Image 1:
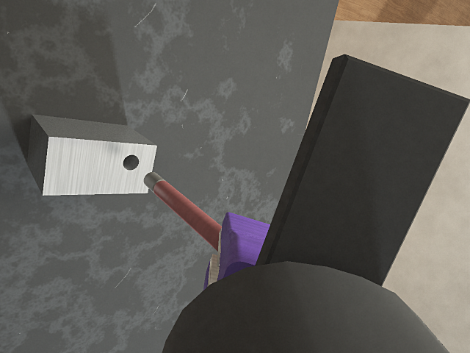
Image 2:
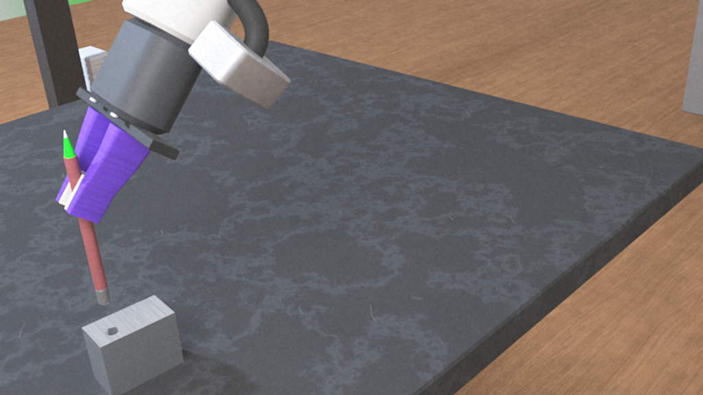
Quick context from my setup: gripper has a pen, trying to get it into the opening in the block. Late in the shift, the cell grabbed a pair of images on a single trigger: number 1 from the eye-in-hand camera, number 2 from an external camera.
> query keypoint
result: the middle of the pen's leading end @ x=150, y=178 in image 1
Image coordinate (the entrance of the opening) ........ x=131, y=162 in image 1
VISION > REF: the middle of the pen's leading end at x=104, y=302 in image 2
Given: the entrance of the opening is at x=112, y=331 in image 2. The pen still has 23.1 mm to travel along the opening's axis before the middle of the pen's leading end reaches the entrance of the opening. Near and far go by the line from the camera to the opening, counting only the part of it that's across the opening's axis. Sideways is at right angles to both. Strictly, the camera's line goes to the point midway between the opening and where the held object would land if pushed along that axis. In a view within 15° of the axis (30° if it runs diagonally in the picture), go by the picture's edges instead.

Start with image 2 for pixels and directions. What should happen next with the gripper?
It's lined up and straight, so slide it straight in.
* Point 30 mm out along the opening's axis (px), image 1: x=155, y=184
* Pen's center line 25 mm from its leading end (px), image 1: x=175, y=200
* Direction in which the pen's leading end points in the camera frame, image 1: [-0.61, -0.37, 0.70]
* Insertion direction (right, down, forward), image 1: [-0.61, -0.37, 0.70]
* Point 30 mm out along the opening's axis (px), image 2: x=103, y=293
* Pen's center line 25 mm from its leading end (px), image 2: x=97, y=269
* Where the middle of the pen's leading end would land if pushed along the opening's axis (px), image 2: x=111, y=331
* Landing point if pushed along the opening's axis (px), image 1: x=131, y=162
